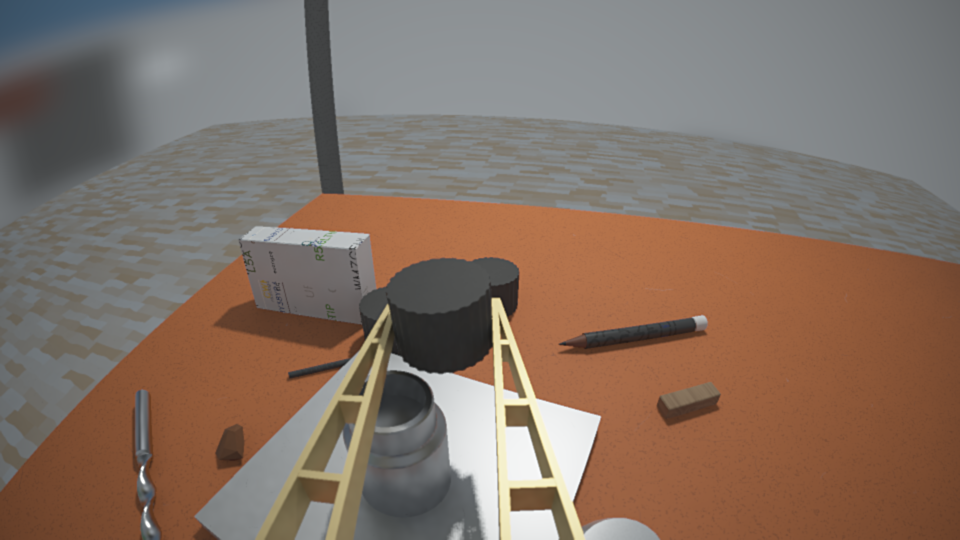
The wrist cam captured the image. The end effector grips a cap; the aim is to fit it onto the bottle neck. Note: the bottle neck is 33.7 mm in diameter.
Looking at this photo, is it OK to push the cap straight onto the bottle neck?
Not yet. Tilt the cap's top 3.5° right, pivoting on its leading end. Shift the cap 24.5 mm left and 25.6 mm toward the camera. Then push it straight on.
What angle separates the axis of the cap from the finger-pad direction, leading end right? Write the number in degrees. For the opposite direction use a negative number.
3.5
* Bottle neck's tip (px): (388, 399)
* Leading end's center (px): (445, 341)
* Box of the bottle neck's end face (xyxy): [345, 370, 432, 432]
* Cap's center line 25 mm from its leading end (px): (438, 290)
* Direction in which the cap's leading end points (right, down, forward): [0.06, 0.86, 0.50]
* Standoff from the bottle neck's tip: 4.3 mm
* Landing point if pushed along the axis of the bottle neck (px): (445, 349)
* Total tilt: 3.5°
